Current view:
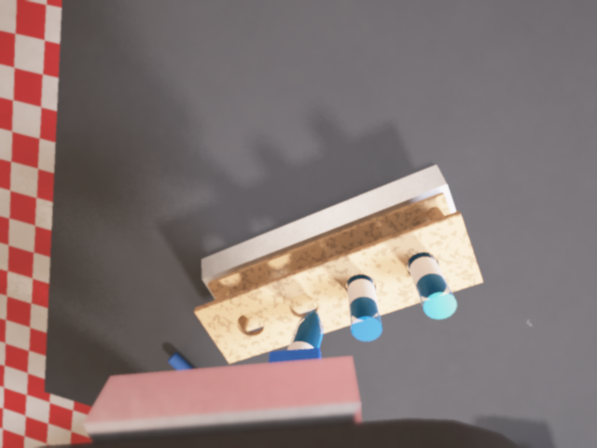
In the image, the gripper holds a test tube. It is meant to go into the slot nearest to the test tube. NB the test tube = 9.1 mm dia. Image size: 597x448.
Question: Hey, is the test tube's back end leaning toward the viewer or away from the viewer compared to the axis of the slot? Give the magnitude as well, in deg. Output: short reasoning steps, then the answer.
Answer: Leading end at [315, 312]
10 mm back along its center line: [309, 331]
If it were straight, that would be at [314, 331]
The difference has a component of 0.7 px away from the viewer
At about 2.42 px/mm, that's 0.7 / 2.42 = 0.3 mm
Its back end leans asin(0.3 / 10) = 2° that way, so its leading end points toward the viewer
=> 2° away

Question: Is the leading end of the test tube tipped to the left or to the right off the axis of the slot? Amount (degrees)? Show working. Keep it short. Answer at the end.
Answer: Leading end at [315, 312]
10 mm back along its center line: [309, 331]
If it were straight, that would be at [314, 331]
The difference has a component of 5.2 px to the left
At about 3.04 px/mm, that's 5.2 / 3.04 = 1.7 mm
Its back end leans asin(1.7 / 10) = 10° that way, so its leading end points to the right
=> 10° right

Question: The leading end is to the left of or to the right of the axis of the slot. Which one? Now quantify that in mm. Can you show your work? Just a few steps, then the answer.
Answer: Leading end at [315, 312], slot at [303, 307]
Gap along the axis ≈ 3.4 mm
Pushed straight in, it lands at [315, 306]
Its miss has a component of 12.1 px to the right
Scale that way ≈ 2.77 px/mm
Offset = 12.1 / 2.77 = 4.4 mm
=> 4.4 mm right

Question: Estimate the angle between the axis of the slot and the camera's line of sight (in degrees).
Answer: 37

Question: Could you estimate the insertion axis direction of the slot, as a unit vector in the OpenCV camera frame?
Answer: [0.07, -0.41, 0.91]

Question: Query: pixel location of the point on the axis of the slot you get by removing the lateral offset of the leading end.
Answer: [302, 312]
